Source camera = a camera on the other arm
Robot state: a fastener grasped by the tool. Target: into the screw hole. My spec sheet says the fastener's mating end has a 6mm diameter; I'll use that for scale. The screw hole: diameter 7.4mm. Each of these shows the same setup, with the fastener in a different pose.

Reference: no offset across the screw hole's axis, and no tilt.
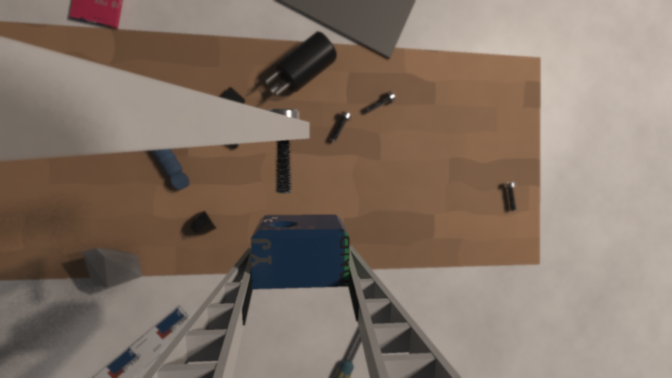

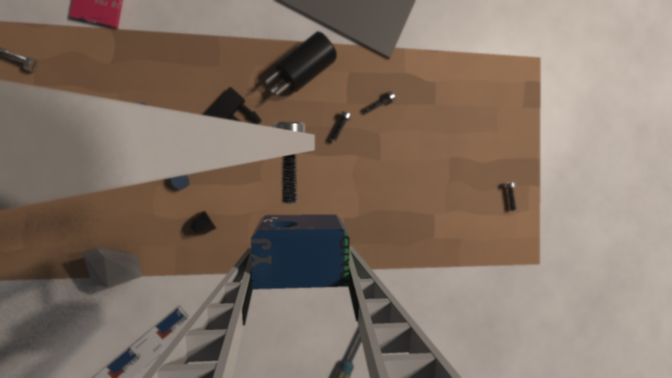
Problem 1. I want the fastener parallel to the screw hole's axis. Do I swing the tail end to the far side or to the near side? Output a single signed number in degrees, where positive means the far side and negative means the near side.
0
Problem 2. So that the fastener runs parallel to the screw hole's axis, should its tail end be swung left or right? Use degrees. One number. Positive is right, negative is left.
0
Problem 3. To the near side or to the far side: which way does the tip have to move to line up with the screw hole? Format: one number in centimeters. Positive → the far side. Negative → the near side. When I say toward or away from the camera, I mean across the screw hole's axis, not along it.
-0.32
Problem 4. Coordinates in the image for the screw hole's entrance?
(284, 224)
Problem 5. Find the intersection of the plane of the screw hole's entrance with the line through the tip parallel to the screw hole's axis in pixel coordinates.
(289, 222)

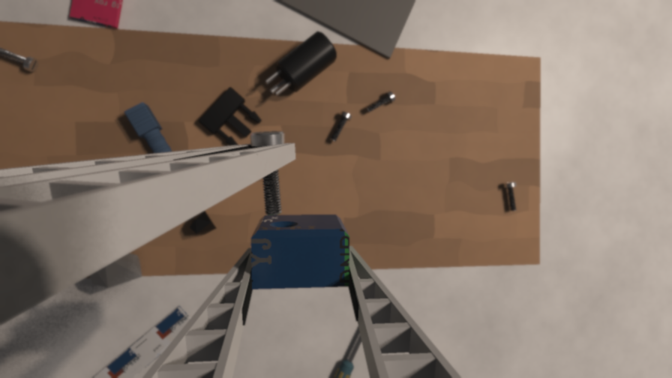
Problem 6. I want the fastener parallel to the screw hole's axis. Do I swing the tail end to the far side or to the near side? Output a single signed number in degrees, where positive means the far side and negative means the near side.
5
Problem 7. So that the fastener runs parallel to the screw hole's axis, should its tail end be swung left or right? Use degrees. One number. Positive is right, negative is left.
3
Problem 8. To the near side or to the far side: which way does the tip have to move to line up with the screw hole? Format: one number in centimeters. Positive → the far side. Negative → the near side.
-0.08
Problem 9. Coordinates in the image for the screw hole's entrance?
(284, 224)
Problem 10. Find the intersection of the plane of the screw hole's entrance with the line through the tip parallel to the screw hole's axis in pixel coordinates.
(273, 223)

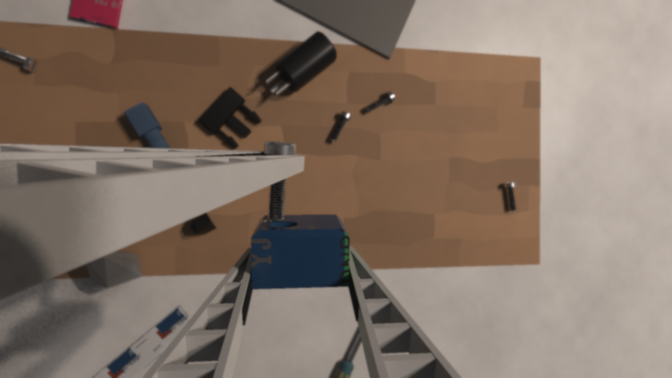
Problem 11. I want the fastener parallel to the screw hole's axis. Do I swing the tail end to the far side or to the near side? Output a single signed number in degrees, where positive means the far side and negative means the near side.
3
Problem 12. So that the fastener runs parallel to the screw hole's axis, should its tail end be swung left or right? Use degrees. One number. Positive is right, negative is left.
-4
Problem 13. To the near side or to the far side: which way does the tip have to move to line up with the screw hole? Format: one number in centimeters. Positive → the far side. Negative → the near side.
-0.76
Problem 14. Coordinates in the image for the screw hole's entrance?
(284, 224)
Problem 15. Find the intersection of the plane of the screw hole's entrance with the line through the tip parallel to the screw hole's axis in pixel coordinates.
(275, 219)

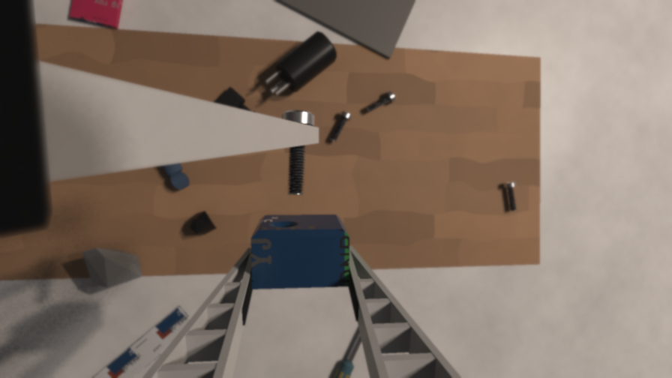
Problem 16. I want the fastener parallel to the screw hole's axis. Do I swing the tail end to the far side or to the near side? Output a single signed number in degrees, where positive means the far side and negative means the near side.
-10
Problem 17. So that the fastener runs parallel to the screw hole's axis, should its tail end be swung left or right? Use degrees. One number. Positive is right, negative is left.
-3
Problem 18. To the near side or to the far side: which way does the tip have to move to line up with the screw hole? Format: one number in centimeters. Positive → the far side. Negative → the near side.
0.15
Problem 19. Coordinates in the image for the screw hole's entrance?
(284, 224)
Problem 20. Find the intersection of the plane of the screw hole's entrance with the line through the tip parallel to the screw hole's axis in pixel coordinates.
(295, 224)

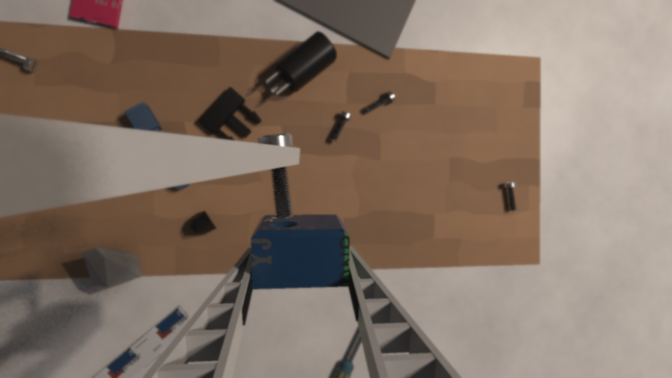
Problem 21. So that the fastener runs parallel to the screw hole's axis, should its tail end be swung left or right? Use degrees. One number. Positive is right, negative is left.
6
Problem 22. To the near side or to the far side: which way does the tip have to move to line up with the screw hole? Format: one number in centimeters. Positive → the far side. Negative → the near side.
0.27
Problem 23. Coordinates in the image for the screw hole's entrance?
(284, 224)
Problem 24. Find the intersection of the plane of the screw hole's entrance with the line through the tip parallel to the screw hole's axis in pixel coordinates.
(284, 225)

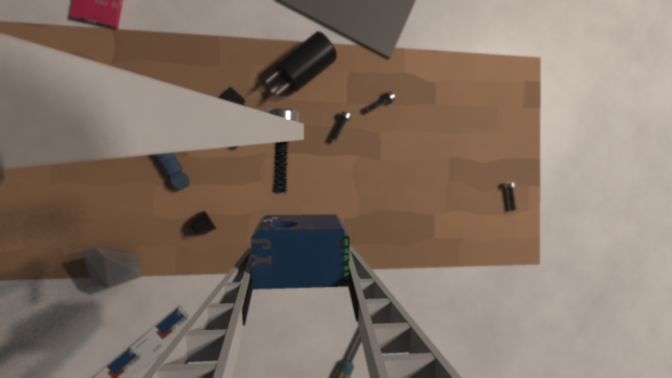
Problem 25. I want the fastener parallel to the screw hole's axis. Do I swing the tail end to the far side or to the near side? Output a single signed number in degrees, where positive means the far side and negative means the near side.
-2
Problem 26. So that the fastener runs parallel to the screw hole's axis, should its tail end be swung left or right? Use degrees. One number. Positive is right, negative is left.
-2
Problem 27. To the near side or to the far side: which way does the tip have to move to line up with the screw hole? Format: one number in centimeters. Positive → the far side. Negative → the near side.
0.06
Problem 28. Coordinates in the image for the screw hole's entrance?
(284, 224)
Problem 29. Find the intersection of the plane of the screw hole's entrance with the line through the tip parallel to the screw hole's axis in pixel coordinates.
(280, 224)
